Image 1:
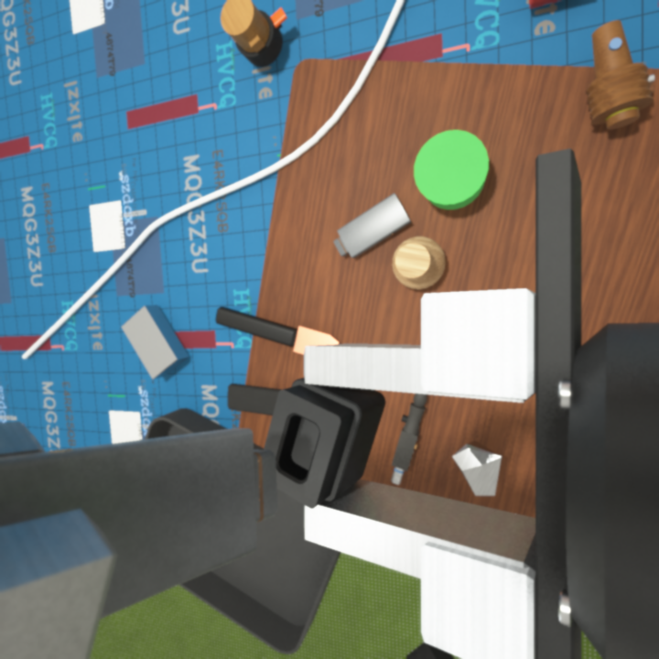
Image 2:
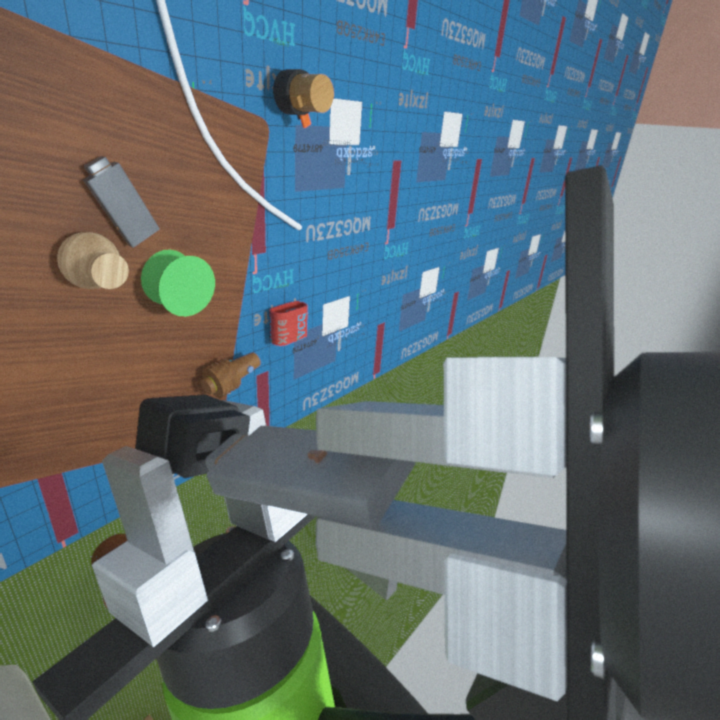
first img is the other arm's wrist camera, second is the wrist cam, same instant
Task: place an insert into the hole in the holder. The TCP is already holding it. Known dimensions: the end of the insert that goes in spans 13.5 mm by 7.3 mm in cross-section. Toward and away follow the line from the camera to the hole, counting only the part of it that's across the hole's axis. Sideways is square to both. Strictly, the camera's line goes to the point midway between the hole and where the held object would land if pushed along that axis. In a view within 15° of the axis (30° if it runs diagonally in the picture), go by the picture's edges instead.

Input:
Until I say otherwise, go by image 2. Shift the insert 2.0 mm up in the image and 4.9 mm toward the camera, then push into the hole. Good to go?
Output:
Not yet. That move goes the wrong way. Swing the insert's back end 11° down in the image, pivoting on its tip. Turn it 27° clockwise, as seen from its back end. Move the insert 2.0 mm up in the image and 4.9 mm away from the camera. Then guide it straight in.
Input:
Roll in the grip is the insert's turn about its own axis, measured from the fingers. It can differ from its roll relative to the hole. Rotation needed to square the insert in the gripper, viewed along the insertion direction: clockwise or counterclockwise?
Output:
Clockwise
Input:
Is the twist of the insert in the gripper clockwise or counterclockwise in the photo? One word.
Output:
counterclockwise
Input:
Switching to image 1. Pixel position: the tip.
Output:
[264, 481]
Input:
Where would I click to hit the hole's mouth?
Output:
[296, 448]
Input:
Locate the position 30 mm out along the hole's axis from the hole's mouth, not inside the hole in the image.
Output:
[201, 497]
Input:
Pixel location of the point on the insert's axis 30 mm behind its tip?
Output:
[128, 518]
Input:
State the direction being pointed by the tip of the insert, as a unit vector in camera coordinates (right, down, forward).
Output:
[0.60, 0.09, 0.79]
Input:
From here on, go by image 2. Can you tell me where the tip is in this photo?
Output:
[224, 455]
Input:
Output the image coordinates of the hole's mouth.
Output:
[218, 445]
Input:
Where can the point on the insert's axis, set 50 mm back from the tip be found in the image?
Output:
[374, 478]
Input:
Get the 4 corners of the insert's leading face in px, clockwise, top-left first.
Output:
[203, 459], [235, 432], [243, 452], [213, 479]
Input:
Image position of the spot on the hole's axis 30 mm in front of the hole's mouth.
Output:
[287, 477]
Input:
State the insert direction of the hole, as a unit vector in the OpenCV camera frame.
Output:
[-0.80, -0.19, 0.57]
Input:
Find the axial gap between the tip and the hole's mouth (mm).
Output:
9.5 mm
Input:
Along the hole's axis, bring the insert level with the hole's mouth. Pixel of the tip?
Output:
[204, 446]
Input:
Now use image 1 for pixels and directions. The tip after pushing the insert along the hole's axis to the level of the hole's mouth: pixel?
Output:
[289, 467]
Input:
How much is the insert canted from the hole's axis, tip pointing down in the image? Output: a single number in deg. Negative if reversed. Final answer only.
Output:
11
